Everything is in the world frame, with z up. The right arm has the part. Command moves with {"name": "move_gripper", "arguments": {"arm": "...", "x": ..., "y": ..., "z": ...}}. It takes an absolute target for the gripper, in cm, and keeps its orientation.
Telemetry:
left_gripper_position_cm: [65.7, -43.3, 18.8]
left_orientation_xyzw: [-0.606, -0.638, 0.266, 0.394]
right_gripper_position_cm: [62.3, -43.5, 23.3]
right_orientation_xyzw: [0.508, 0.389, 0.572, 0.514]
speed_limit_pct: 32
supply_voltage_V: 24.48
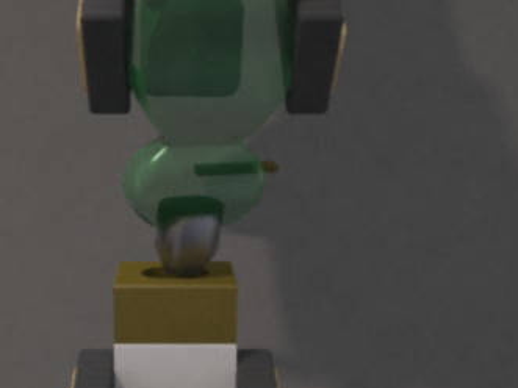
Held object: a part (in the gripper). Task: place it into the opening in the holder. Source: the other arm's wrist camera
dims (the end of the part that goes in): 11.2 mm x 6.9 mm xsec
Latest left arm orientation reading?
[-0.606, -0.638, 0.266, 0.394]
